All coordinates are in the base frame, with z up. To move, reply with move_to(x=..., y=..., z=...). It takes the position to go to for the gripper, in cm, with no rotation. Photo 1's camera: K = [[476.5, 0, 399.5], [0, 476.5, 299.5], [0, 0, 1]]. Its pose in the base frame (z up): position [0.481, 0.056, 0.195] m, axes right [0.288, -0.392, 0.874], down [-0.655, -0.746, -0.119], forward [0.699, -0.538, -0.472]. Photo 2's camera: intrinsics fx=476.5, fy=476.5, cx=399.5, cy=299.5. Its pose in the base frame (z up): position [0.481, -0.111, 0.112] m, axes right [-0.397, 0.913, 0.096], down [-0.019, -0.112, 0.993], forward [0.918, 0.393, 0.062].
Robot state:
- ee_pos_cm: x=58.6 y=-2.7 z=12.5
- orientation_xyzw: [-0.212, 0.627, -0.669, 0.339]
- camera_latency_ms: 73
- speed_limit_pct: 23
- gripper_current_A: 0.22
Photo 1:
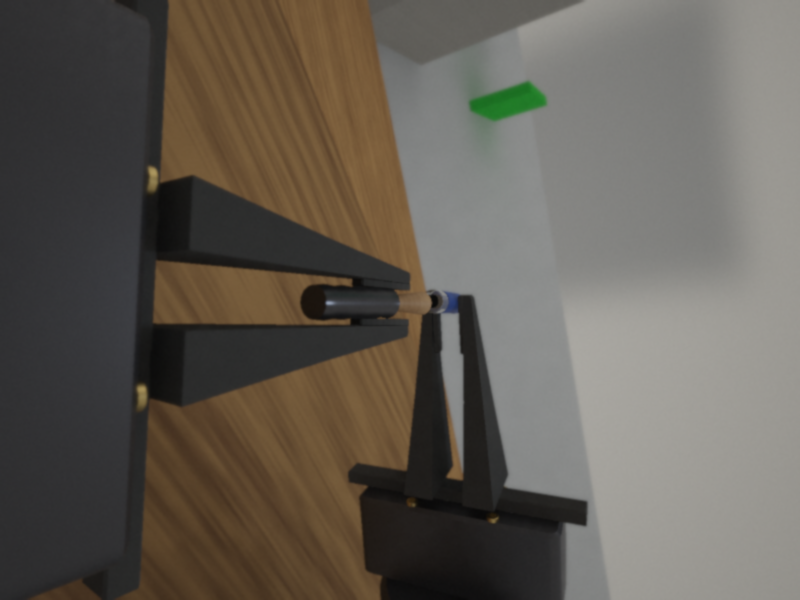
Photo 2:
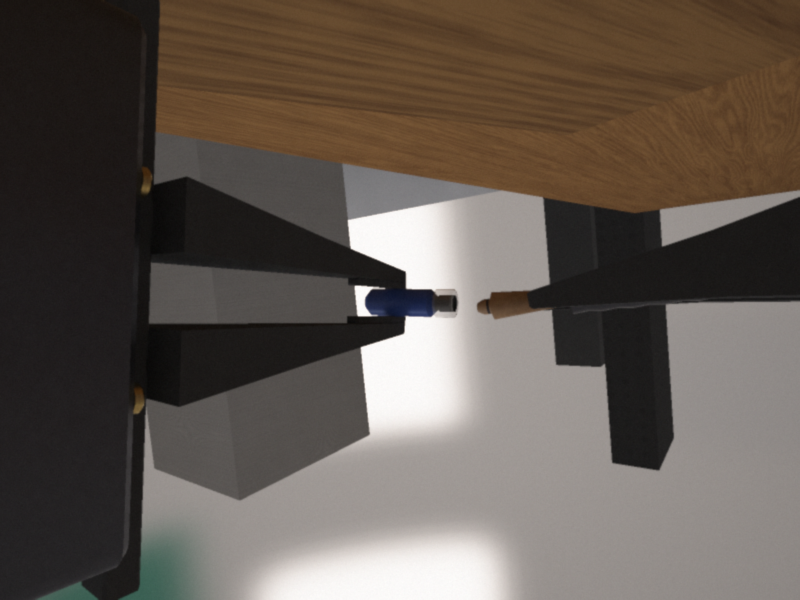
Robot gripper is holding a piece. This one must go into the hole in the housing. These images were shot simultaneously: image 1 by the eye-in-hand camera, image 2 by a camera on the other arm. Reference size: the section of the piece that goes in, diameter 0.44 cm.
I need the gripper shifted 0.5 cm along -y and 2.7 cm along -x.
move_to(x=55.9, y=-3.2, z=12.5)
